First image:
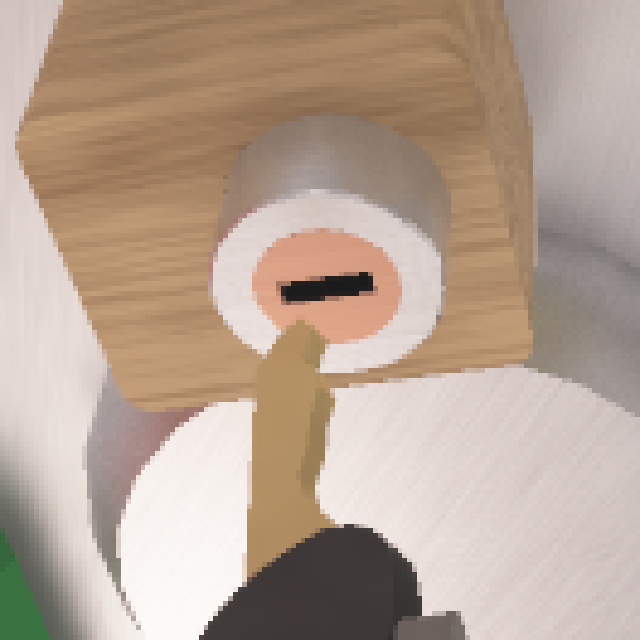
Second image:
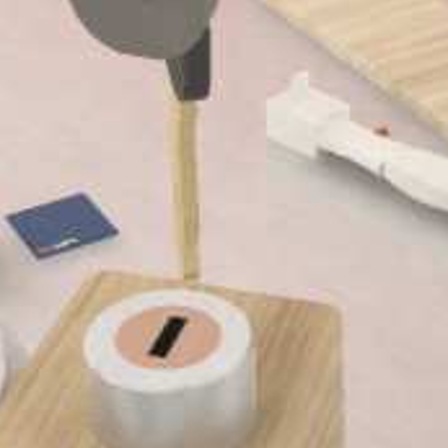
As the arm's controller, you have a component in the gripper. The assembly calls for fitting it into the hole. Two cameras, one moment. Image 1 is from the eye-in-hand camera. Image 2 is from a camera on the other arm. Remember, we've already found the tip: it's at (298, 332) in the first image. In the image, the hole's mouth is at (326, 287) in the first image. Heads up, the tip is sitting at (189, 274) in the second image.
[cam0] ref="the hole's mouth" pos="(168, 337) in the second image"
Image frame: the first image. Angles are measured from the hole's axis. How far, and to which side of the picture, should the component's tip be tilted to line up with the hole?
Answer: 4° to the right
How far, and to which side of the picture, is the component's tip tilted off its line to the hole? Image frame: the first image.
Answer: 4° to the left
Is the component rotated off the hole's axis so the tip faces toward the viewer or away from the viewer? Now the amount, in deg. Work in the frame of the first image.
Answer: 5 degrees away
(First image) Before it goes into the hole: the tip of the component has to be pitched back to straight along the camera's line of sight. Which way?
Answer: Toward the lens
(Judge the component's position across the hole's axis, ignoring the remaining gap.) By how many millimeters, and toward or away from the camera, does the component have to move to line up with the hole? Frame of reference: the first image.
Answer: 2.6 mm away from the camera.
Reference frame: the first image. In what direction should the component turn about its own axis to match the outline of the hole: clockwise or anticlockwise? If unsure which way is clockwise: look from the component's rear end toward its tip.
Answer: Clockwise
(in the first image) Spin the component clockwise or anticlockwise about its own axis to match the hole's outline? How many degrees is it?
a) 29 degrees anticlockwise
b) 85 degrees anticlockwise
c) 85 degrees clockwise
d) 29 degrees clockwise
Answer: d
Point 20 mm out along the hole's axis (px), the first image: (309, 425)
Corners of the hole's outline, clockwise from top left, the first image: (277, 283), (370, 270), (376, 291), (284, 304)
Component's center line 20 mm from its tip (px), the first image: (294, 467)
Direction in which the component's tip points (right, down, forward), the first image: [0.04, -0.72, 0.69]
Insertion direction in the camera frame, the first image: [0.12, -0.77, 0.62]
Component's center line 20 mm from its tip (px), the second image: (185, 158)
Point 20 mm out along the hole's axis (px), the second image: (159, 216)
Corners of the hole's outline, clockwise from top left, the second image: (170, 315), (188, 318), (165, 358), (146, 355)
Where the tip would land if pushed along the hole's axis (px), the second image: (192, 335)
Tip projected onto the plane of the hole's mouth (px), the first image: (307, 264)
